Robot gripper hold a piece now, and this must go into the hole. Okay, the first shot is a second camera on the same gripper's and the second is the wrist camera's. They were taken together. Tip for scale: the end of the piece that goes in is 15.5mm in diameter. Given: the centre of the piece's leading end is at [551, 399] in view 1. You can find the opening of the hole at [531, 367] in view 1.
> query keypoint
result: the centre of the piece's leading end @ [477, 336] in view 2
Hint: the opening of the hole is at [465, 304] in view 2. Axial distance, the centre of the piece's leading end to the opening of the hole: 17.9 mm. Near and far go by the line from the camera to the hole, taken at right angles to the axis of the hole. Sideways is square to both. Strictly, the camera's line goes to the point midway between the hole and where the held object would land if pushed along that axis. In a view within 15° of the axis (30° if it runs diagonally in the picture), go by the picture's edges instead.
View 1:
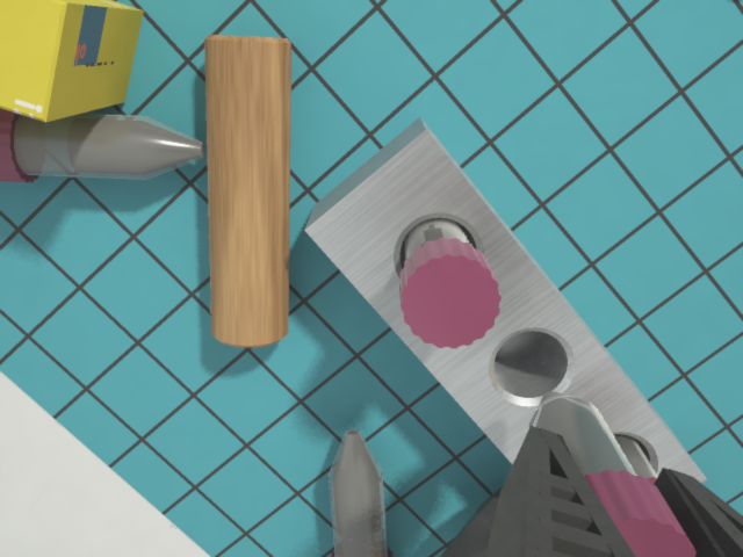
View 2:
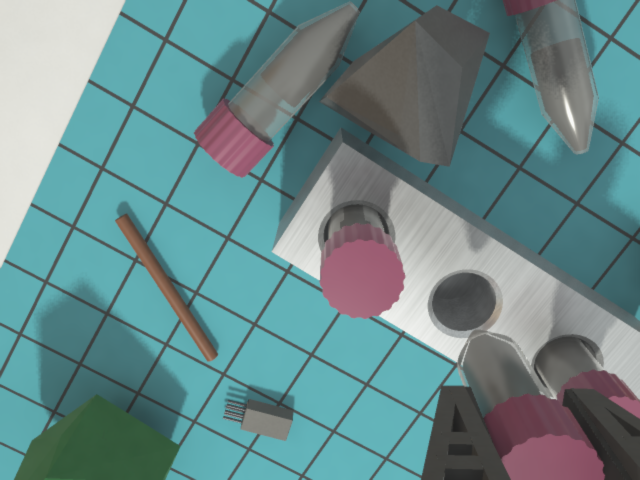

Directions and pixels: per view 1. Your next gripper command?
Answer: Move the piece 1 mm left. Then guide it straight in.
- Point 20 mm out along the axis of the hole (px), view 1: [549, 406]
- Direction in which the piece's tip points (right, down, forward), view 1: [0.01, -0.31, 0.95]
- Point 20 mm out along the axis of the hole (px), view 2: [481, 336]
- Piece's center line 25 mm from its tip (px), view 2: [502, 387]
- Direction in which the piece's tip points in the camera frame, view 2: [0.01, -0.31, 0.95]
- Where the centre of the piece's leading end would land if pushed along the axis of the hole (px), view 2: [463, 307]
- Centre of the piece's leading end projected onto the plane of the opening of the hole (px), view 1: [535, 365]
